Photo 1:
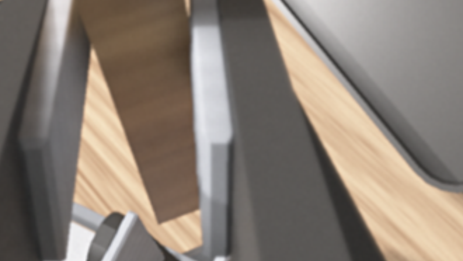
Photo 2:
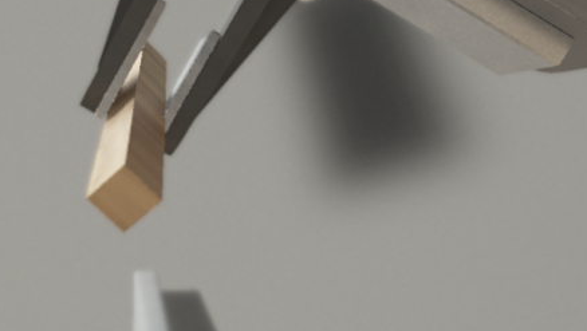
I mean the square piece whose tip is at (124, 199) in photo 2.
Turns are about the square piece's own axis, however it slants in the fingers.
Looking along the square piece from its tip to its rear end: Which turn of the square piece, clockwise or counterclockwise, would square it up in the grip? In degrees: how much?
counterclockwise, 17°
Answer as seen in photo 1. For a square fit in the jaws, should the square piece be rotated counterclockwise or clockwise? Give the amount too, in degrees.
clockwise, 17°
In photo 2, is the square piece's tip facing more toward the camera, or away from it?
toward
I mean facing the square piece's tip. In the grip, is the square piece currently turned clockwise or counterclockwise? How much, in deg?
clockwise, 17°
